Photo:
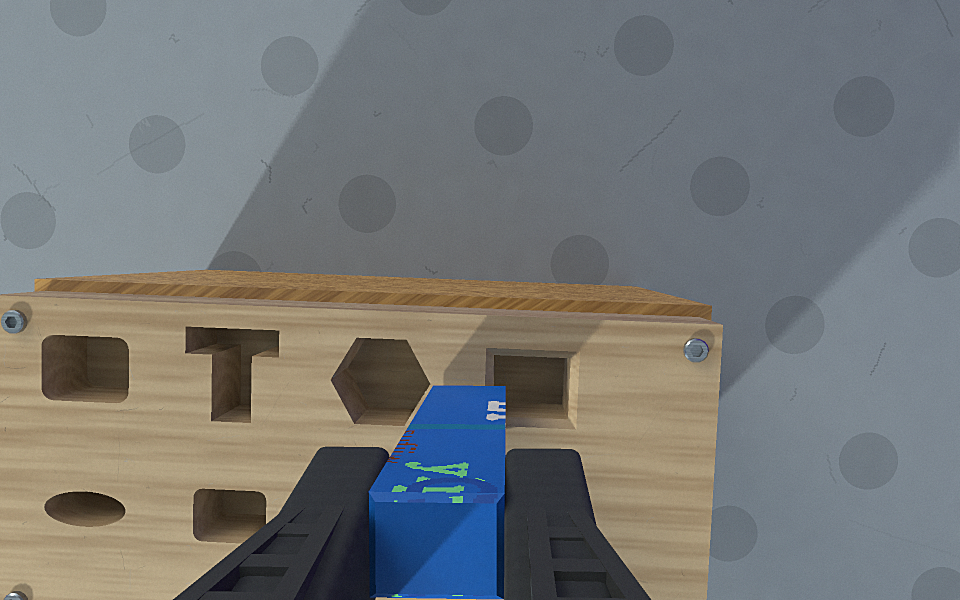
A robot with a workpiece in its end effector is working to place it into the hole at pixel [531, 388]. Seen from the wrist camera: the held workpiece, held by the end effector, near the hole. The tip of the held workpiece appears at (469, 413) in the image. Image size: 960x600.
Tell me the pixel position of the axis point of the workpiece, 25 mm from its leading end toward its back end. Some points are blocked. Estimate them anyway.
(462, 442)
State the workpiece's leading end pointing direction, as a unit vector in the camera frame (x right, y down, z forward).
[0.04, -0.05, 1.00]
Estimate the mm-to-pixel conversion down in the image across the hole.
4.7
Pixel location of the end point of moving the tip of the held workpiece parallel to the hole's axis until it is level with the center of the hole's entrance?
(469, 412)
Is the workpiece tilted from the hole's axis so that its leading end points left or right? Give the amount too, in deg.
0°
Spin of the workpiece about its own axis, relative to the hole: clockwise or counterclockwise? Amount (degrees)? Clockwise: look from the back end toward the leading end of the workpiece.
2° counterclockwise
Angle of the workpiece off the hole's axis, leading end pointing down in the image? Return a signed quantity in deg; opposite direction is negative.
+1
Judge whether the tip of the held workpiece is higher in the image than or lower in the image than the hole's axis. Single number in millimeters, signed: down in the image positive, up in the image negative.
+5
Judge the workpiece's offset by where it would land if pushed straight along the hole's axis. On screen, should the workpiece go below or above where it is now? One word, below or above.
above
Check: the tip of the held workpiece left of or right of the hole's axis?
left
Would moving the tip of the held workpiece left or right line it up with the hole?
right
